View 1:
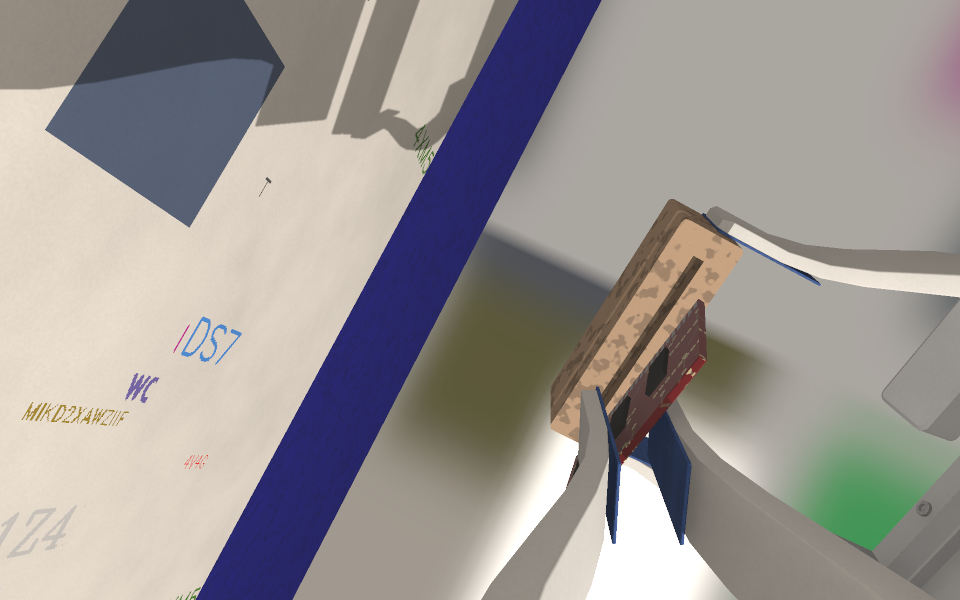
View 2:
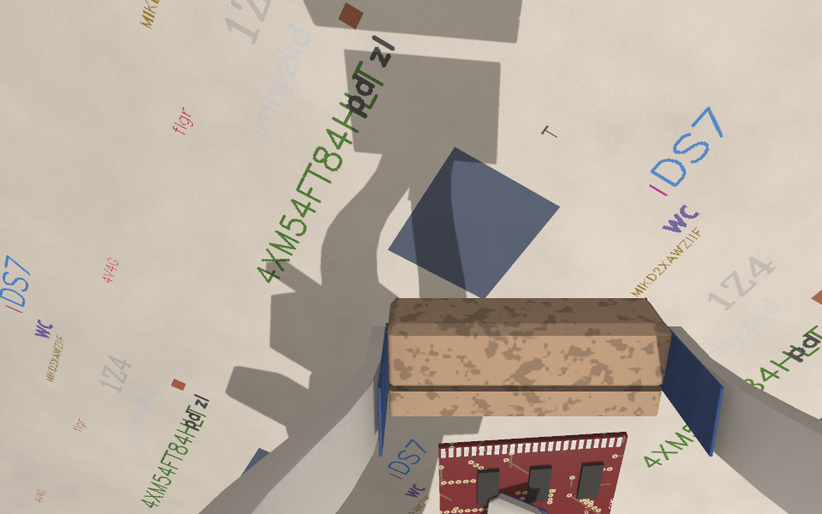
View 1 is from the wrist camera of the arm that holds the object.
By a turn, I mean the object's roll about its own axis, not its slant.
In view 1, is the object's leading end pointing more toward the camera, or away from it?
away
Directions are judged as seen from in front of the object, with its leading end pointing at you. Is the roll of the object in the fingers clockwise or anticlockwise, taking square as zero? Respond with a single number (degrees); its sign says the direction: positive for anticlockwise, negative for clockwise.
30.8
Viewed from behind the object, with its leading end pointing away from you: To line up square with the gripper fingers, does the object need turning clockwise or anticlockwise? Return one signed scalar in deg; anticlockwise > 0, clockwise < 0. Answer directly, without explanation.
30.8
